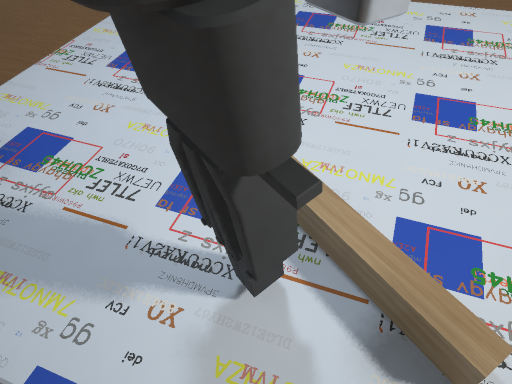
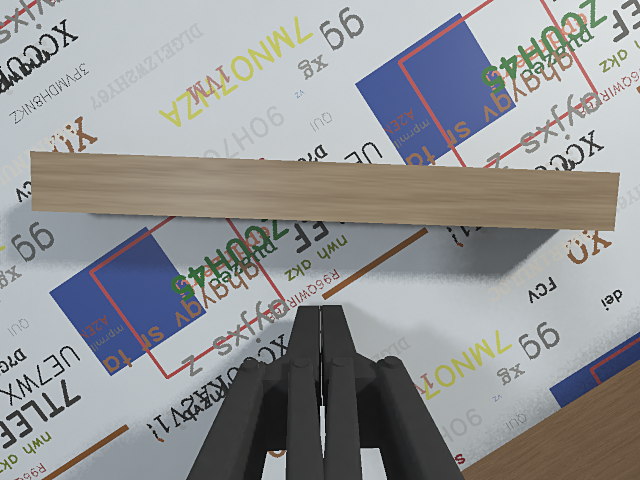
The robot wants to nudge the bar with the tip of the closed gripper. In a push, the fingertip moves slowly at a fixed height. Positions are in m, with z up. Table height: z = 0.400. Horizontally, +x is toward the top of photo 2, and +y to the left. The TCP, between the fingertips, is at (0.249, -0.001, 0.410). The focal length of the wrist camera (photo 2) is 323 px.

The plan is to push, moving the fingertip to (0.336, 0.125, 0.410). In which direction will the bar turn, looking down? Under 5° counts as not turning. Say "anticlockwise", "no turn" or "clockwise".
clockwise

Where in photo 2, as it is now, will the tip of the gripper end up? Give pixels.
(30, 135)

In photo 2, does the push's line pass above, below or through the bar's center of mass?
Below it

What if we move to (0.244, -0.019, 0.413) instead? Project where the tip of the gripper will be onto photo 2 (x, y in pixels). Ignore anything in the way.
(361, 343)
